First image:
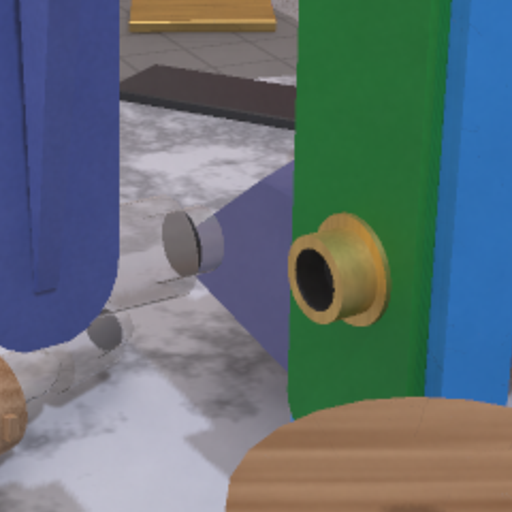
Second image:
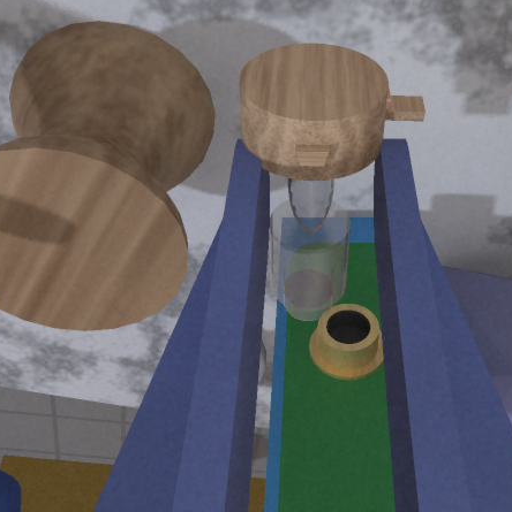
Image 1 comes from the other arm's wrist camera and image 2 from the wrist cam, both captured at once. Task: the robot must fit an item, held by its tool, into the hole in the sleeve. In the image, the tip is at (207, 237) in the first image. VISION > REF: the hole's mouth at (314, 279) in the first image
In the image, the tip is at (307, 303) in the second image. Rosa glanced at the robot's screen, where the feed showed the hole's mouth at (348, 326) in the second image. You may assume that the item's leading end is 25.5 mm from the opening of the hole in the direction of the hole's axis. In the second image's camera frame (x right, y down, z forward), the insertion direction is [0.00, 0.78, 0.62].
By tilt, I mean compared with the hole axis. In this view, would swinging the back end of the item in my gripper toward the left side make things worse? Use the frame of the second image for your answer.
No

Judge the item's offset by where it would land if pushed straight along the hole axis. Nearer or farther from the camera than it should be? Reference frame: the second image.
nearer

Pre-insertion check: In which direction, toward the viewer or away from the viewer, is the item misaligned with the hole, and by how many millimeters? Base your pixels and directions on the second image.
Toward the viewer, 16.2 mm

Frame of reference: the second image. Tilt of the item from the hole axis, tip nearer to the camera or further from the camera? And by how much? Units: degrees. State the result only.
0°

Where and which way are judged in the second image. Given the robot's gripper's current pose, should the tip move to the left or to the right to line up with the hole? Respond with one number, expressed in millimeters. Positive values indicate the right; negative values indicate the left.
8.5

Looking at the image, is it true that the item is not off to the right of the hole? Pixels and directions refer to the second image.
Yes
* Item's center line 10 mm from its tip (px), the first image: (143, 252)
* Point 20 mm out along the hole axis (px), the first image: (205, 310)
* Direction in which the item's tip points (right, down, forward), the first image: [0.87, -0.19, 0.45]
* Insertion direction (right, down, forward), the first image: [0.86, -0.20, 0.47]
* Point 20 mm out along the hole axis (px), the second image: (350, 264)
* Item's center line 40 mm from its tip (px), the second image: (312, 131)
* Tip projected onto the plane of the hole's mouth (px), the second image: (309, 385)
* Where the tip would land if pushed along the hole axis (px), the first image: (354, 201)

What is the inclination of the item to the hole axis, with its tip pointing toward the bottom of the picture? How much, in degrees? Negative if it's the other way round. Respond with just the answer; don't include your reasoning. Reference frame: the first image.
1

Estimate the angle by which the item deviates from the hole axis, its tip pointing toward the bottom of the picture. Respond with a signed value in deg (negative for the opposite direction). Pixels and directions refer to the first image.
1
